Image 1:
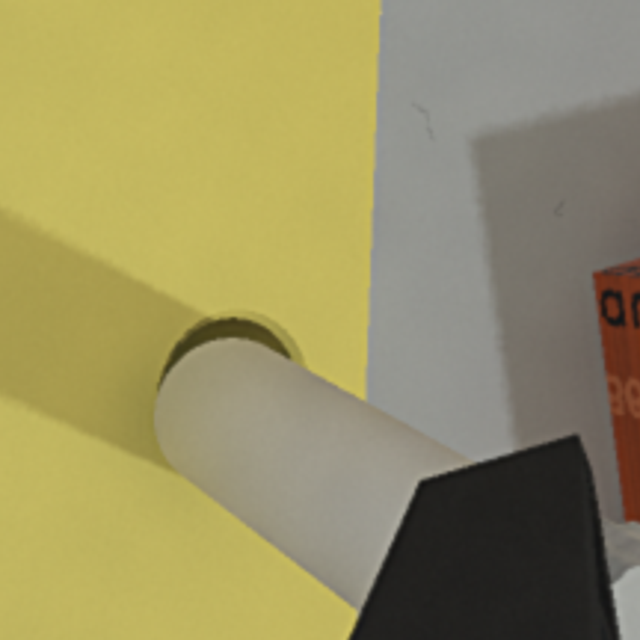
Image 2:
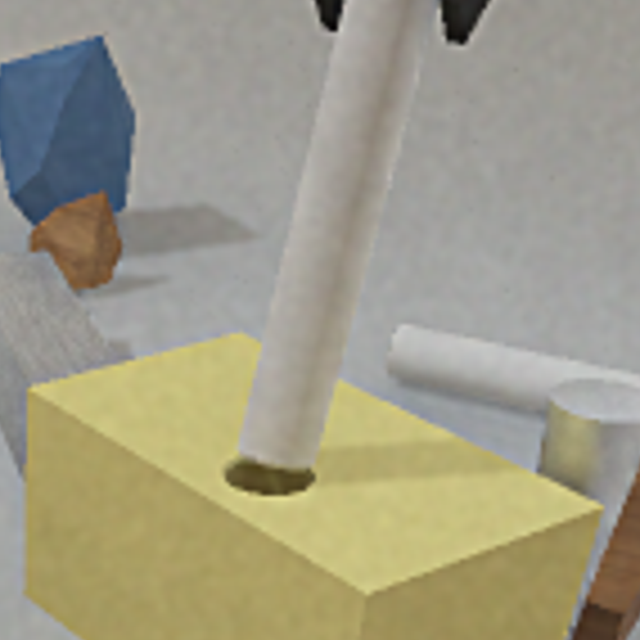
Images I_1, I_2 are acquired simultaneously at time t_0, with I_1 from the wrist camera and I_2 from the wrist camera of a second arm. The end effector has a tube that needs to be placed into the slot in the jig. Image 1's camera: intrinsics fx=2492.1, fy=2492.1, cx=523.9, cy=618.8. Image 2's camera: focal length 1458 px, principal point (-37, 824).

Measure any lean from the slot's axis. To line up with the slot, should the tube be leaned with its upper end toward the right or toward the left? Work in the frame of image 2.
Its upper end should be leaned toward the left.

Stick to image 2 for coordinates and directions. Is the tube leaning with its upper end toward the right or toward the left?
Its upper end is leaning toward the right.

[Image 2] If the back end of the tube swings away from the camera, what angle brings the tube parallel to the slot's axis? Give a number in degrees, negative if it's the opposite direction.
-14

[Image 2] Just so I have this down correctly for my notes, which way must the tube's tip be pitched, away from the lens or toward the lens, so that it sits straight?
Away

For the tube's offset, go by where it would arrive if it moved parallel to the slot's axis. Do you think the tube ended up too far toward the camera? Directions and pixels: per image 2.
No

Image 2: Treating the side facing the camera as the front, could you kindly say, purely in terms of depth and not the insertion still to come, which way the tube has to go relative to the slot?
Toward the front
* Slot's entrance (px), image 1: (235, 400)
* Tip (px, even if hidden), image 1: (226, 412)
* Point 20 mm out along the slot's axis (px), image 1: (349, 422)
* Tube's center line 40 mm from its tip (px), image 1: (368, 505)
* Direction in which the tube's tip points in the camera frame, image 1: [-0.41, -0.27, 0.87]
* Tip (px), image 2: (274, 460)
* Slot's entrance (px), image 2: (267, 474)
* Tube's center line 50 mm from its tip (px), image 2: (345, 182)
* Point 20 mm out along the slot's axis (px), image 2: (281, 374)
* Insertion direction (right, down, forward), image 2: [0.01, 0.77, 0.63]
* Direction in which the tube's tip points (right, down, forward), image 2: [-0.16, 0.88, 0.45]
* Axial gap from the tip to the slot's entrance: 2 mm
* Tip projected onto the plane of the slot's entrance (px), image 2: (273, 469)
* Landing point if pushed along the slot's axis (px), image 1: (216, 410)
